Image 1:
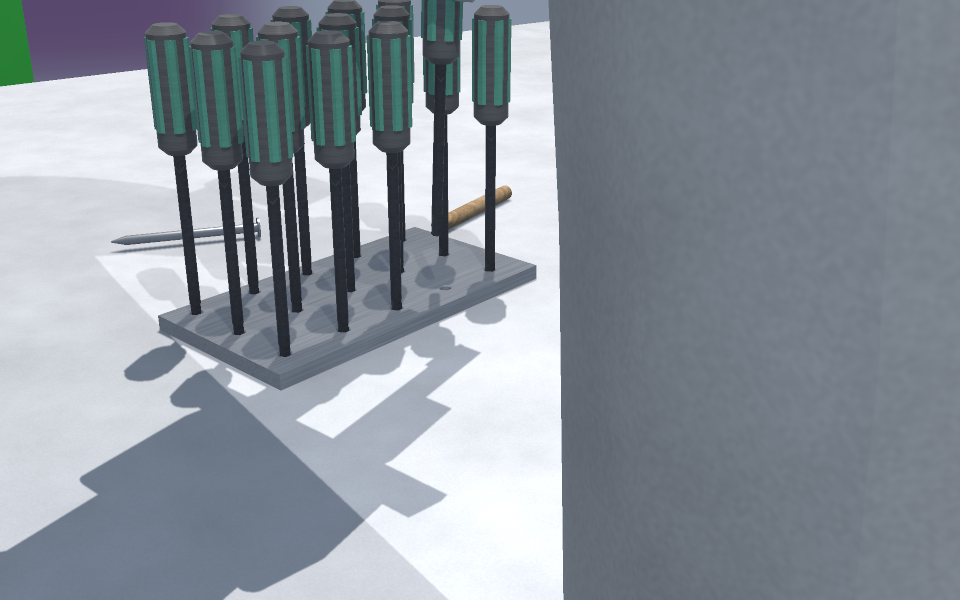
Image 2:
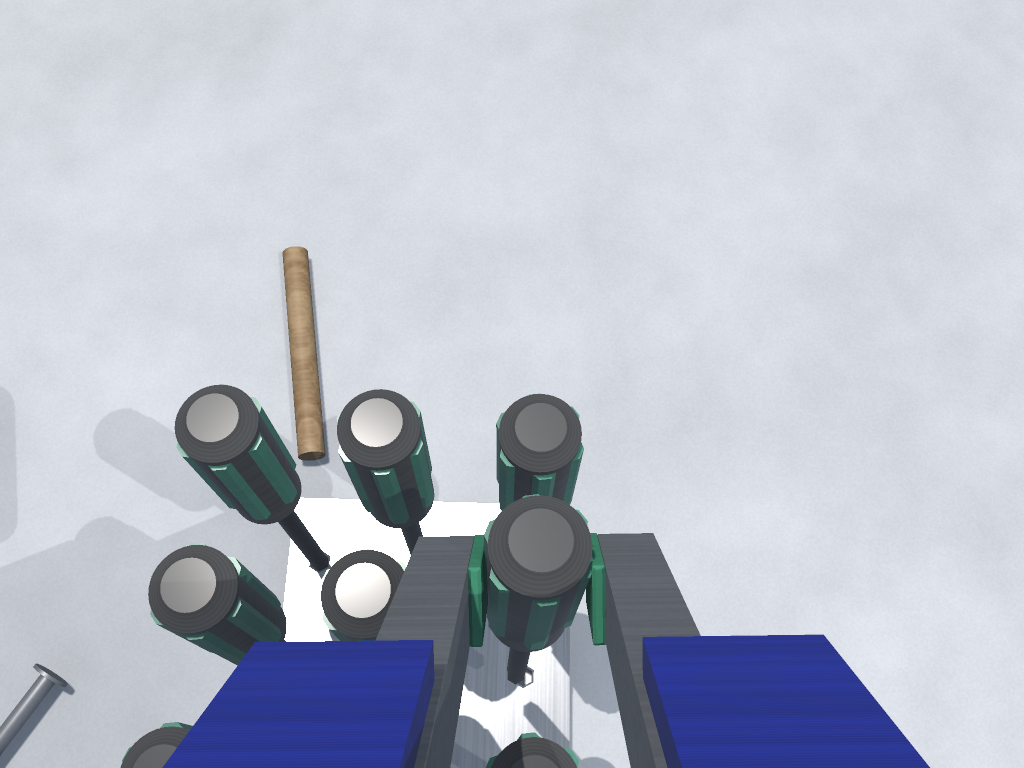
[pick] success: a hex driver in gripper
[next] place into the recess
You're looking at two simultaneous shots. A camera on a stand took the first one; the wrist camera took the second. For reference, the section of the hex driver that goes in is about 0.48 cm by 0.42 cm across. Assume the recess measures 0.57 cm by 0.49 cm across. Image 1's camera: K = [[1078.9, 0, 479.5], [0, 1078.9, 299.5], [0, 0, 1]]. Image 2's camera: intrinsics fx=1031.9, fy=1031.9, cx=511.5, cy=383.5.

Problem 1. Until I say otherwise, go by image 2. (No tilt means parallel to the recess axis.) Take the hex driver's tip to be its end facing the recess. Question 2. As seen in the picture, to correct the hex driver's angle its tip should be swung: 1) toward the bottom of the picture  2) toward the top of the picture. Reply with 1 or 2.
2
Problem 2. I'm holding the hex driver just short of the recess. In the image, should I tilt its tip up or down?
Up
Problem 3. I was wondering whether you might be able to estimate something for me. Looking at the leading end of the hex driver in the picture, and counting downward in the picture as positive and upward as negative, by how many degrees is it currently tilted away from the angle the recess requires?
+2°
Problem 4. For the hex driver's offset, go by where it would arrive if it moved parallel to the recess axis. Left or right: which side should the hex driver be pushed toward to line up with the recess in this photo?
right
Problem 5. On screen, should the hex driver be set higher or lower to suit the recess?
higher
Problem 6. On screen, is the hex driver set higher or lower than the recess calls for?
lower
